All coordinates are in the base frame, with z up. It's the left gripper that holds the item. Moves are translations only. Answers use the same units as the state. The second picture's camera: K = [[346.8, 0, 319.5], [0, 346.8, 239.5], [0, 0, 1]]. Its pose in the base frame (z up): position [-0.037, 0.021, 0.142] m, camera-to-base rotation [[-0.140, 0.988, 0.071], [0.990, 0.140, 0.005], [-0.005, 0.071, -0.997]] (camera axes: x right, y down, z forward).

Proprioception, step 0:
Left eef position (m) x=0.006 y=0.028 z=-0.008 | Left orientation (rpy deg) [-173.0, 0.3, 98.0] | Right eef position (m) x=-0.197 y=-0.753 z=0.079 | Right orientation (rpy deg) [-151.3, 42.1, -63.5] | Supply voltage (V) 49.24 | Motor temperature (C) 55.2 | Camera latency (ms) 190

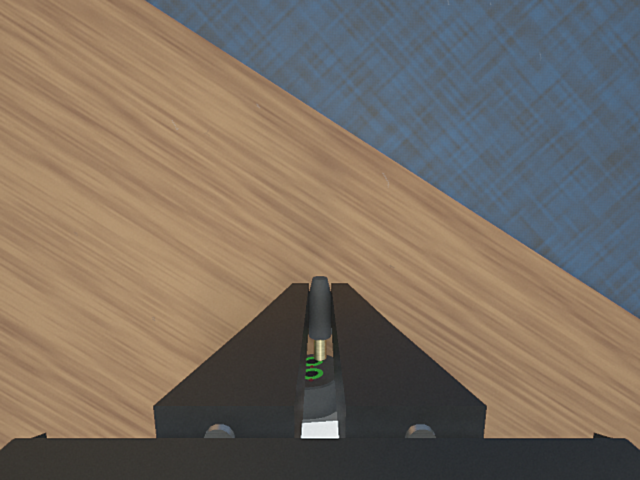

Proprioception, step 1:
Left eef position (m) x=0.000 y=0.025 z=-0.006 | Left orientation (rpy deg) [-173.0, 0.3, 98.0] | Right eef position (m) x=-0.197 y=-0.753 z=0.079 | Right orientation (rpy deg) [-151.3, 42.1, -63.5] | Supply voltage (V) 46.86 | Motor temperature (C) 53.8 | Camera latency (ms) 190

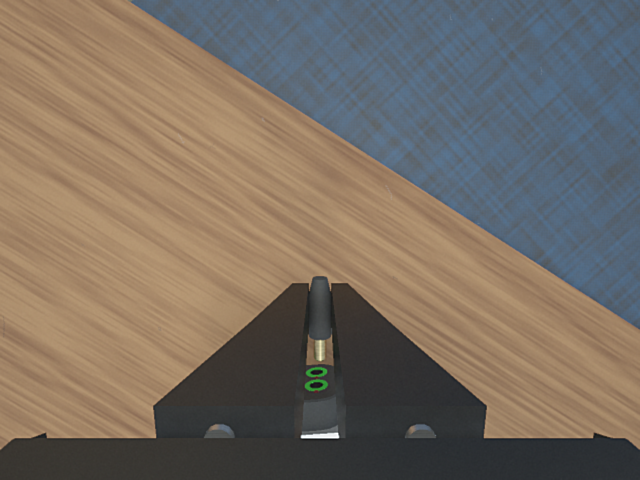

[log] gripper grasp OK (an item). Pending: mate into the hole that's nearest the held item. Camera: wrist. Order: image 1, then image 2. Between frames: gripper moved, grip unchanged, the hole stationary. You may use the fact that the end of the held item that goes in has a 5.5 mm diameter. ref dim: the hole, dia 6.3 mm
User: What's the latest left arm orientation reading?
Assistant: [-173.0, 0.3, 98.0]
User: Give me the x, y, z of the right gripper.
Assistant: x=-0.197 y=-0.753 z=0.079
